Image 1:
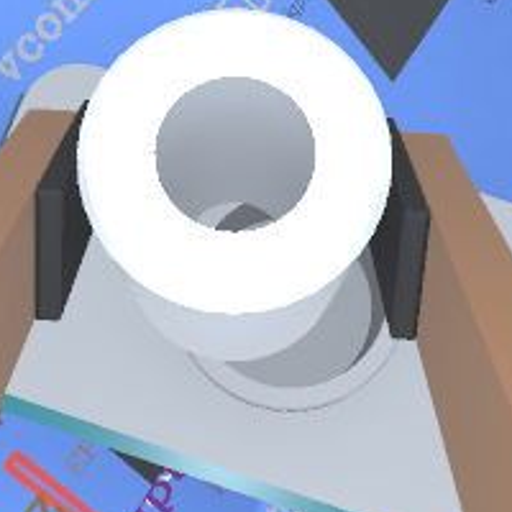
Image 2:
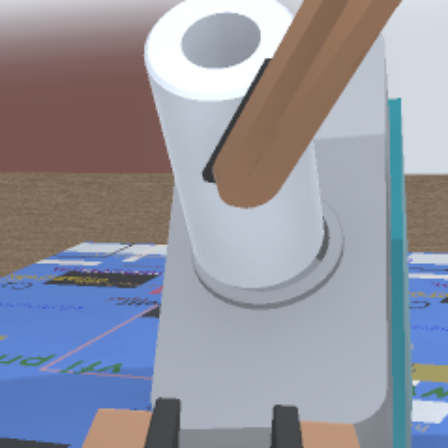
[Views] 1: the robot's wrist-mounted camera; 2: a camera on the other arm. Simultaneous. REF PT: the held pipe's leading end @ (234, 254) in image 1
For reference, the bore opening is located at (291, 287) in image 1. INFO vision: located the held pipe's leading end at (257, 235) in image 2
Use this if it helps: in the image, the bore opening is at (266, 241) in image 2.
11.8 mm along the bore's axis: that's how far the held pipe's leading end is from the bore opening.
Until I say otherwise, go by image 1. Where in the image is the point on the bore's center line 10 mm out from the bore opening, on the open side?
(295, 276)
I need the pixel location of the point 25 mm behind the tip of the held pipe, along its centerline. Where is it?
(235, 215)
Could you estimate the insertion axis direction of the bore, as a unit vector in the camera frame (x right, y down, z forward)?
[-0.05, 0.28, 0.96]
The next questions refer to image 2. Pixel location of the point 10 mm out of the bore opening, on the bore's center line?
(260, 210)
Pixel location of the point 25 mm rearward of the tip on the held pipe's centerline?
(241, 149)
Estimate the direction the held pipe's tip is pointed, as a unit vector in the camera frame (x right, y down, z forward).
[0.11, 0.52, 0.84]
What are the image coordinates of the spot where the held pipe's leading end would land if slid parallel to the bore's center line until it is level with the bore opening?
(265, 271)
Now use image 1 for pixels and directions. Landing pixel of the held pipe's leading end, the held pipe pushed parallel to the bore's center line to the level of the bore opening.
(234, 269)
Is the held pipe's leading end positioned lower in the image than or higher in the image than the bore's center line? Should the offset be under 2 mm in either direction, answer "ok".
Higher
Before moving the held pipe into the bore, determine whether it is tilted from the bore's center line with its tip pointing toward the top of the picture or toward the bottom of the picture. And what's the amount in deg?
0°
